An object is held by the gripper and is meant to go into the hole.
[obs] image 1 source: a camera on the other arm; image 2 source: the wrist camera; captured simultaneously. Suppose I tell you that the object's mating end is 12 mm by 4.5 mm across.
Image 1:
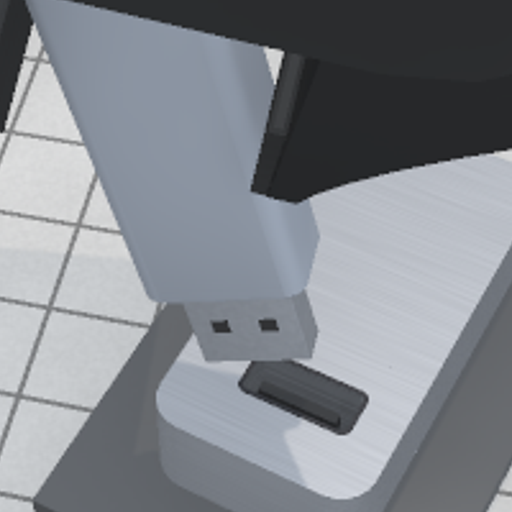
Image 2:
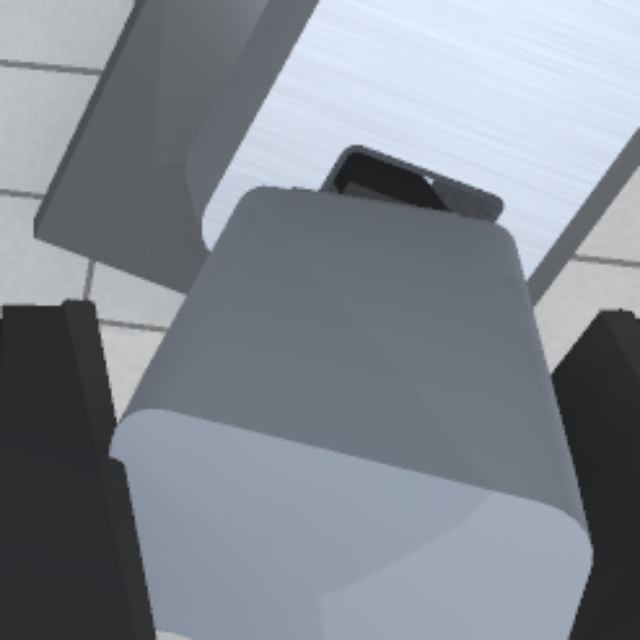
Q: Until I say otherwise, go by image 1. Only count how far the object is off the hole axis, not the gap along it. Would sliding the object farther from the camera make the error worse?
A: Yes
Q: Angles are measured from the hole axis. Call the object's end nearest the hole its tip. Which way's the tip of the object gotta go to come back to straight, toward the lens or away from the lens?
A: Away
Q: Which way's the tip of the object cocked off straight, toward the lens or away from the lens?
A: Toward
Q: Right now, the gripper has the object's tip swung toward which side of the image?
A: Right
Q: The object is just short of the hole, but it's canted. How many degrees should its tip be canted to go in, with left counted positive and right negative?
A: +15°
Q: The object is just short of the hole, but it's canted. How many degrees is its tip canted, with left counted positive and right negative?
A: -15°
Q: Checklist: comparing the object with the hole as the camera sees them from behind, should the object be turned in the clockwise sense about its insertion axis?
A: Yes
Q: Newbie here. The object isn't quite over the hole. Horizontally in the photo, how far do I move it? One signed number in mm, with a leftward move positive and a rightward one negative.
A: -4.7 mm
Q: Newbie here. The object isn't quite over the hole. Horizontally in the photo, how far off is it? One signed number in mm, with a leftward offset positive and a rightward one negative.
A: +4.7 mm
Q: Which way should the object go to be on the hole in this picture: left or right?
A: right
